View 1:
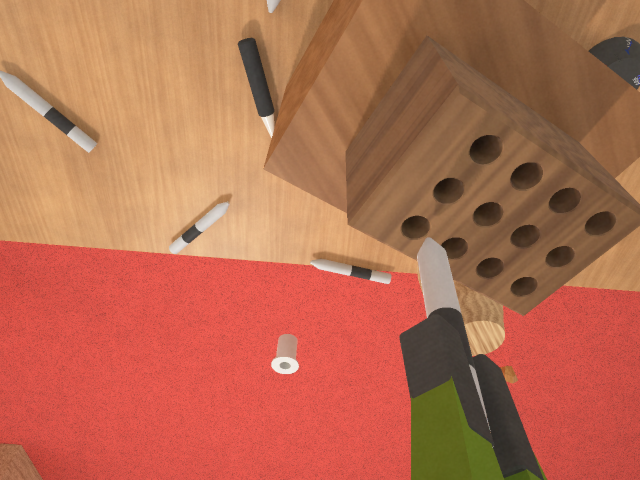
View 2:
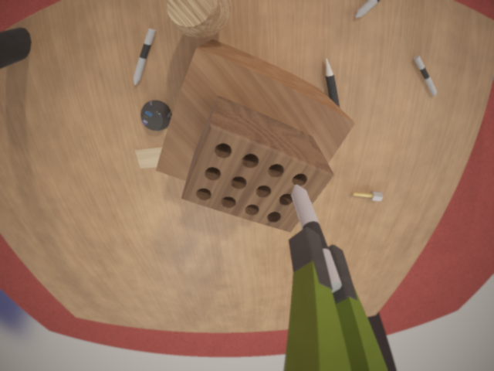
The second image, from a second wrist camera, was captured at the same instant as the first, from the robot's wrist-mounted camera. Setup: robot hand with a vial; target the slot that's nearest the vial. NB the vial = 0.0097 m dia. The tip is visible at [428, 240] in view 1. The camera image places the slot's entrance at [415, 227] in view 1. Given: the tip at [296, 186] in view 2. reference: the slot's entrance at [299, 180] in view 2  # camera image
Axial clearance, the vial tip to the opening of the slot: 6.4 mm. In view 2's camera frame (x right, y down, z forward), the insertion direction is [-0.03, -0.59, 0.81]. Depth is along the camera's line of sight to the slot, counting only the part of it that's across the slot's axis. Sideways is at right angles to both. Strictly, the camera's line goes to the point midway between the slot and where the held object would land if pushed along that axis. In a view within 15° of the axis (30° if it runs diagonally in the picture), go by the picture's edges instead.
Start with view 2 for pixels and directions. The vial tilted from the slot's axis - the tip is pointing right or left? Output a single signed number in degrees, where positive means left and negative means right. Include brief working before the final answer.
Tip at [296, 186]
30 mm back along its center line: [307, 218]
If it were straight, that would be at [306, 218]
The difference has a component of 1.8 px right
At about 1.83 px/mm, that's 1.8 / 1.83 = 1.0 mm
Its tail end leans asin(1.0 / 30) = 2° that way, so its tip points left
Answer: 2
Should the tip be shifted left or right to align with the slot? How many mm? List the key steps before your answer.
Tip at [296, 186], slot at [299, 180]
Gap along the axis ≈ 6.4 mm
Pushed straight in, it lands at [294, 180]
Its miss has a component of 5.1 px left
Scale that way ≈ 1.52 px/mm
Offset = 5.1 / 1.52 = 3.4 mm
Answer: Right, 3.4 mm
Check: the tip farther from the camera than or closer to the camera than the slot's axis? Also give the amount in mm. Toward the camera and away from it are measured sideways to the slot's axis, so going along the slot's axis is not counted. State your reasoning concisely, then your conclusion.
View 2: tip at [296, 186], slot at [299, 180]
View 1: tip at [428, 240], slot at [415, 227]
Let g be the gap along the axis, d the offset away from view 2's camera, and s the offset to the right in view 2
s ≈ -3.4 mm
In view 2 it looks 2.7 mm out along the axis: 0.61 g + 0.79 d + 0.01 s = 2.7
In view 1 it looks 5.1 mm out along the axis: 0.6 g - 0.8 d - 0.04 s = 5.1
Solving: g = 6.4 mm, d = -1.4 mm
Answer: Closer, 1.4 mm
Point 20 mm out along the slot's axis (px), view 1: [424, 263]
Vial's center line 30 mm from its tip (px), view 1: [441, 301]
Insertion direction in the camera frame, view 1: [0.03, -0.60, 0.80]
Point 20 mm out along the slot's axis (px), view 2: [306, 199]
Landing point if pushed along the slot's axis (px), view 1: [425, 229]
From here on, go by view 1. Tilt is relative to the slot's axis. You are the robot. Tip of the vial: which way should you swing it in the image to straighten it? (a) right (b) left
b
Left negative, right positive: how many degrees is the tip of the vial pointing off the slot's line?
2°
